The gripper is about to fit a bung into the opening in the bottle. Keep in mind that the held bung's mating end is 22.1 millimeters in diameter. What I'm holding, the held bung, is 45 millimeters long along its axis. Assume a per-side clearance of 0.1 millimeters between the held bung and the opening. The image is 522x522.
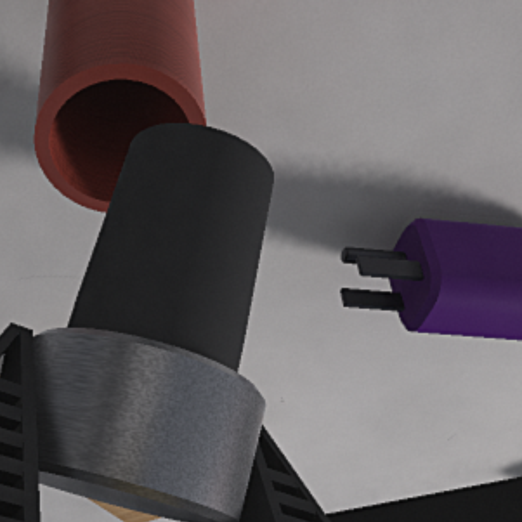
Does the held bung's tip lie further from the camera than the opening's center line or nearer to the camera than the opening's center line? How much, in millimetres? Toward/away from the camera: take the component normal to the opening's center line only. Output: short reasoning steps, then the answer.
Tip at x=200, y=167, opening at x=120, y=146
Gap along the axis ≈ 17.0 mm
Pushed straight in, it lands at x=193, y=93
Its miss has a component of 48.0 px nearer to the camera
Scale that way ≈ 5.9 px/mm
Offset = 48.0 / 5.9 = 8.1 mm
=> Nearer, 8.1 mm

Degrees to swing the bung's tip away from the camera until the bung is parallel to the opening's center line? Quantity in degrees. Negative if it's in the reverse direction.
23

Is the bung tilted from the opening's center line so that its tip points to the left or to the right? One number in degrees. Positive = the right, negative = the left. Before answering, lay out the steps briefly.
Tip at x=200, y=167
30 mm back along its center line: x=144, y=380
If it were straight, that would be at x=216, y=341
The difference has a component of 72.4 px to the left
At about 8.49 px/mm, that's 72.4 / 8.49 = 8.5 mm
Its tail end leans asin(8.5 / 30) = 16° that way, so its tip points to the right
=> 16
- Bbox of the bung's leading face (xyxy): [129, 122, 273, 205]
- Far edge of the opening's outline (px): x=125, y=202
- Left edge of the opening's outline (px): x=50, y=150
